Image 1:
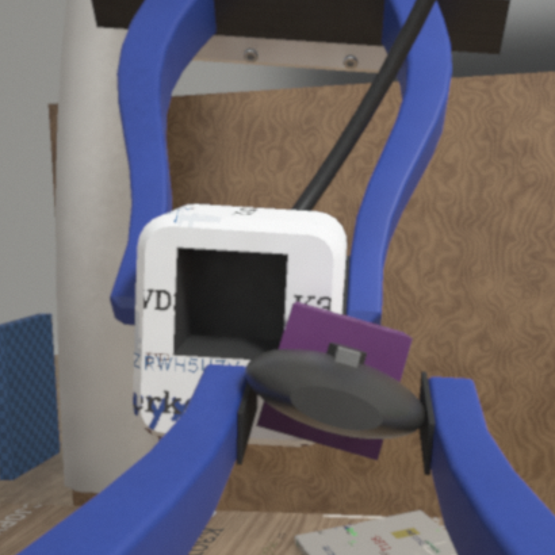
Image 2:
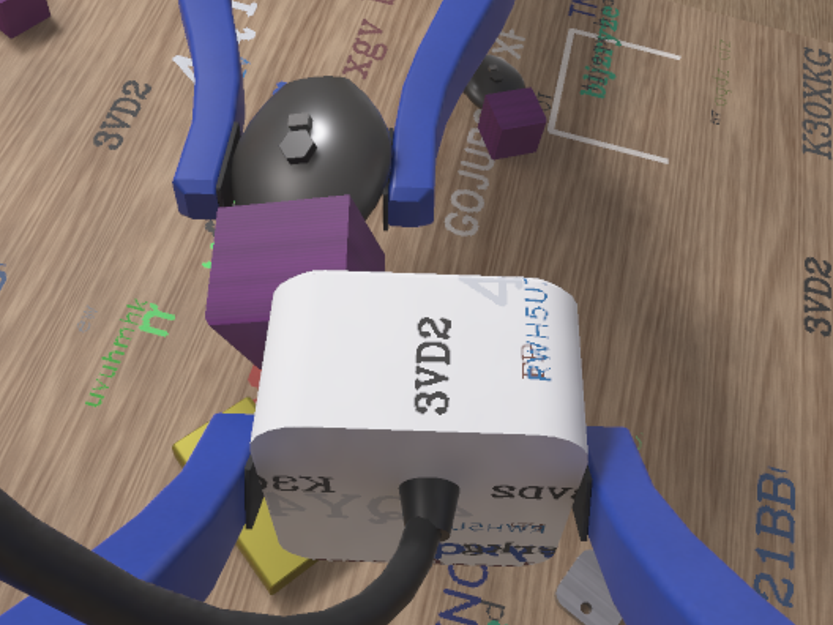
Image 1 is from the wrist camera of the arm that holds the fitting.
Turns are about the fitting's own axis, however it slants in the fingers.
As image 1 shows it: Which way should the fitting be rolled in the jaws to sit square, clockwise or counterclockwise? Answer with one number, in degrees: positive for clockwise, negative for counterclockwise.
-13
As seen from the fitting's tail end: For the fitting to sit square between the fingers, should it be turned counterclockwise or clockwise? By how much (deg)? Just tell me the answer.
counterclockwise, 13°
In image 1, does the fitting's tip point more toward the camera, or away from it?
away
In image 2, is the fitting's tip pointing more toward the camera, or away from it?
toward
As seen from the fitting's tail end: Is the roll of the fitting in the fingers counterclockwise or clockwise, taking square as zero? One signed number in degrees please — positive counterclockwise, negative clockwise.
-13
